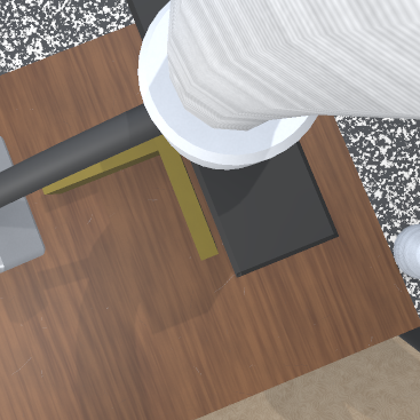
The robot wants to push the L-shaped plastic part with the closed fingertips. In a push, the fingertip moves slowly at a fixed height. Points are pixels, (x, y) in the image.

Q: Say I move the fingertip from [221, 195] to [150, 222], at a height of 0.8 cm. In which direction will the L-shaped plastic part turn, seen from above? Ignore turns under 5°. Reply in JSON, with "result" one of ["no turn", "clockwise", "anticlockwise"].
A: {"result": "clockwise"}
